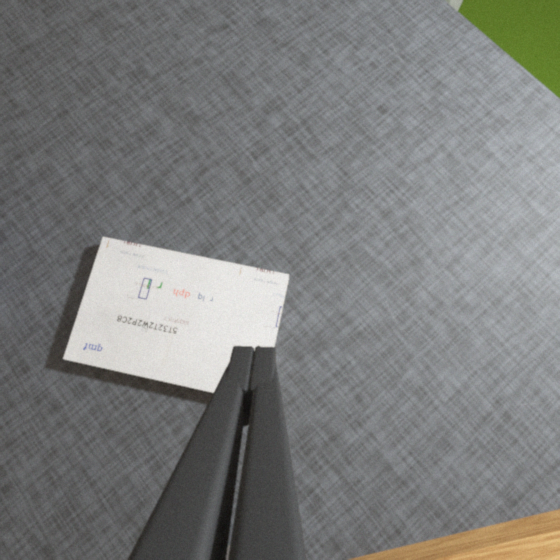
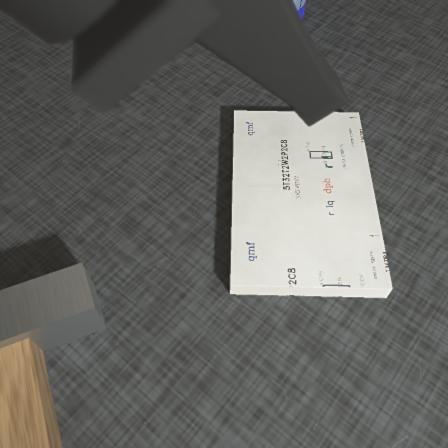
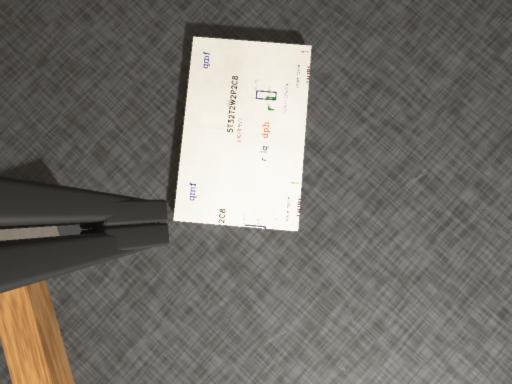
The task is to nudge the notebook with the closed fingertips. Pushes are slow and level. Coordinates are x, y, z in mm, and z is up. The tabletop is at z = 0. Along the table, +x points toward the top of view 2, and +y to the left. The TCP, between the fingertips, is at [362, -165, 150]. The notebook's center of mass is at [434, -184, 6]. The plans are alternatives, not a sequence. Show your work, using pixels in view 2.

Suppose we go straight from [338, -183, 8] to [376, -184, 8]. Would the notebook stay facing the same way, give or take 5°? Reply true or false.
Center of mass: [301, 193]
Path: [315, 328] to [310, 267]
Looking along the push, its line passes 1 mm right of the center of mass.
That leaves almost no lever to turn it.
Answer: true

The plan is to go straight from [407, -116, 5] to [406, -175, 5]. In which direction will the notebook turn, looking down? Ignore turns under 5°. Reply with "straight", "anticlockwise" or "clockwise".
Center of mass: [301, 193]
Path: [198, 227] to [290, 229]
Looking along the push, its line passes 28 mm right of the center of mass.
Pushing on the right turns it counterclockwise.
Answer: anticlockwise

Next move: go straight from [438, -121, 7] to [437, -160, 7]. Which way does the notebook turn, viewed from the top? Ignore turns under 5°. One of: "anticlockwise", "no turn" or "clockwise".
Center of mass: [301, 193]
Path: [207, 188] to [265, 189]
Looking along the push, its line passes 2 mm left of the center of mass.
That leaves almost no lever to turn it.
Answer: no turn

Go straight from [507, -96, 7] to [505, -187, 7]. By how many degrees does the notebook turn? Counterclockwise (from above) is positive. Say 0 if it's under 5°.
Center of mass: [301, 193]
Path: [176, 116] to [296, 118]
Looking along the push, its line passes 71 mm left of the center of mass.
Pushing on the left turns it clockwise.
Answer: -25

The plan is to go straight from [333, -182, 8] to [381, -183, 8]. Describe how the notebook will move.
Center of mass: [301, 193]
Path: [314, 337] to [307, 260]
The line of the push goes through the center of mass.
That leaves almost no lever to turn it.
Answer: It slides along with almost no turn.
